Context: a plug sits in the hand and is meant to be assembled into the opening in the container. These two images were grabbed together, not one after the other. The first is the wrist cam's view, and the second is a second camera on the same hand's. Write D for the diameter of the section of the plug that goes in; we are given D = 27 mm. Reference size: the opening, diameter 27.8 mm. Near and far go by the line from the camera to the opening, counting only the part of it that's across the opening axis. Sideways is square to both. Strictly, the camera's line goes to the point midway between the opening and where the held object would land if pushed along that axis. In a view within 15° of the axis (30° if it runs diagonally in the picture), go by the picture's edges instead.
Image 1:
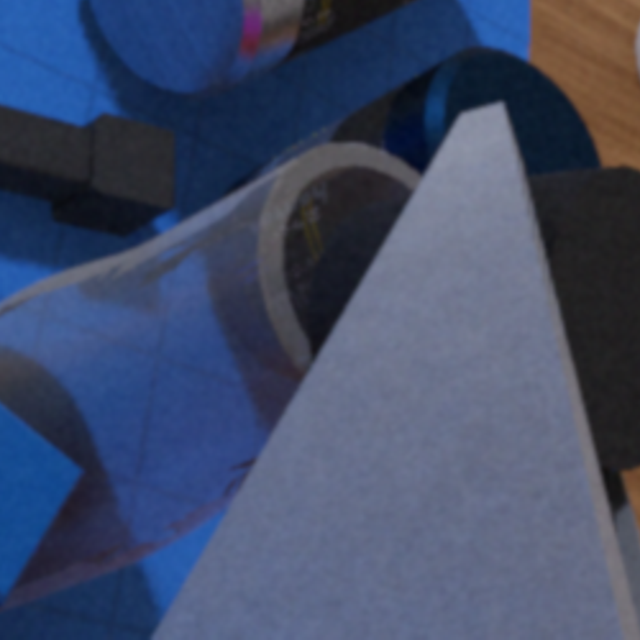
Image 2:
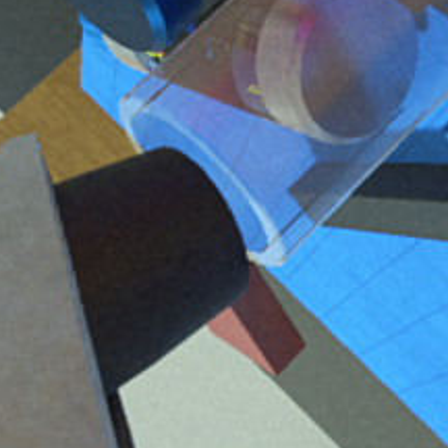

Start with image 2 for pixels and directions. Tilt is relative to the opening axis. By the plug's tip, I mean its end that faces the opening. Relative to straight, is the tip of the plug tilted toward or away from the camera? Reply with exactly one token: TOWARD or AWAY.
AWAY

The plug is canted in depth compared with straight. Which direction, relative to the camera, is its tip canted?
Away from the camera

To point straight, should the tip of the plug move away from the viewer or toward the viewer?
toward

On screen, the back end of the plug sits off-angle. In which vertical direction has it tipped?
Up

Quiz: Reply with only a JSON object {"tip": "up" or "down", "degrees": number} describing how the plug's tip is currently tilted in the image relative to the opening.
{"tip": "down", "degrees": 14}

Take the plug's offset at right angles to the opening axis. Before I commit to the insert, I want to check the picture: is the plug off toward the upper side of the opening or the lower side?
It's off toward the lower side in the picture.

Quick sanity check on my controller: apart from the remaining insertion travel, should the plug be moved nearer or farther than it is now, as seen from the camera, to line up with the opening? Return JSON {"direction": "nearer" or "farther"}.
{"direction": "farther"}

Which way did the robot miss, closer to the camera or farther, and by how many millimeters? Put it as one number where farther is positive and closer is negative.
-9 mm
